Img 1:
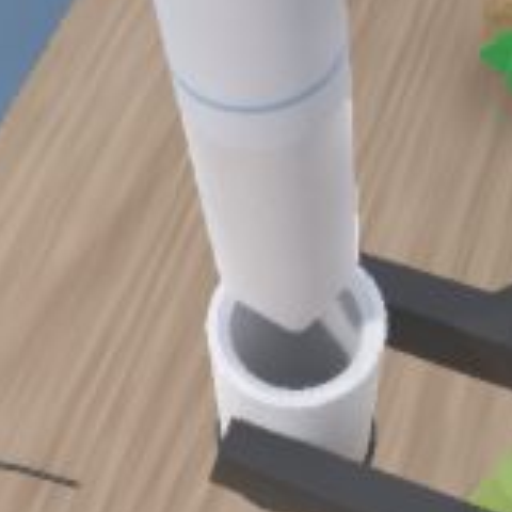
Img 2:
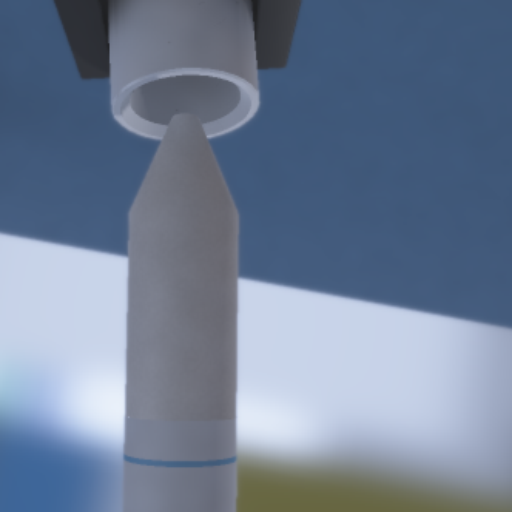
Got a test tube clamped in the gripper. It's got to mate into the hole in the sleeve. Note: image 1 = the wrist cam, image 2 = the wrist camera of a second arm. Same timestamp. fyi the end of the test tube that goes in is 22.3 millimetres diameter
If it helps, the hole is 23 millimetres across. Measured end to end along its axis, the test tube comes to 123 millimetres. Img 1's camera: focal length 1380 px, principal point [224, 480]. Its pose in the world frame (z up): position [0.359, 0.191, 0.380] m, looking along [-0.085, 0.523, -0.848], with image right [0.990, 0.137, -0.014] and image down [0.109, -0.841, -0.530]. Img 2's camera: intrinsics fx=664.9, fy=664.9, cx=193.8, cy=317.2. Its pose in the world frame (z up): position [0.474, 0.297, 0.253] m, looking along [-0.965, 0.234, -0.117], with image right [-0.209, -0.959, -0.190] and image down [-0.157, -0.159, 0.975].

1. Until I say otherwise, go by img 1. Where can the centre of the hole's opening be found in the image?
[296, 322]
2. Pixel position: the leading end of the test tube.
[296, 316]
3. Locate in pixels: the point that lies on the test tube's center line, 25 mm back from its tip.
[284, 234]
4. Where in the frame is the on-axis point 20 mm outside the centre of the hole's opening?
[296, 269]
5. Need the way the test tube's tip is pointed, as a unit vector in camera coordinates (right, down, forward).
[0.12, 0.39, 0.91]
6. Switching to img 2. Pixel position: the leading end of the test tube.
[185, 118]
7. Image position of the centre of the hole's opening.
[185, 109]
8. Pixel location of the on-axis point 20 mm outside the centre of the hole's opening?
[191, 202]
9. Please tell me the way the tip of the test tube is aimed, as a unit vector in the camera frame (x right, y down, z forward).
[0.01, -1.00, 0.07]
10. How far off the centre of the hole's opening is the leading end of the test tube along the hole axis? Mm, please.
2 mm
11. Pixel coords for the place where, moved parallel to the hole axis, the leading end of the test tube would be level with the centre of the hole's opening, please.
[184, 109]
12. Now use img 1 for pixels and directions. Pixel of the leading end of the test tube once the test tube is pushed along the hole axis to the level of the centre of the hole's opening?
[296, 321]
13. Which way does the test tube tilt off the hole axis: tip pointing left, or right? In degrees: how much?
4° right
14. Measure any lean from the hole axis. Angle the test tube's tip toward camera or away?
away
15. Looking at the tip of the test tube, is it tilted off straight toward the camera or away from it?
Toward
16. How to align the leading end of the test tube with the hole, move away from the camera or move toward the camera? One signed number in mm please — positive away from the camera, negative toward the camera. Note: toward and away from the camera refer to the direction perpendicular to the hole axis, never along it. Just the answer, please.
0
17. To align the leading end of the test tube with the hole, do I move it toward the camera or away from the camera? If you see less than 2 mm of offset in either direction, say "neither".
neither
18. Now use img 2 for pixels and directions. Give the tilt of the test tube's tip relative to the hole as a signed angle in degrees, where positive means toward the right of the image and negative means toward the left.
+4°
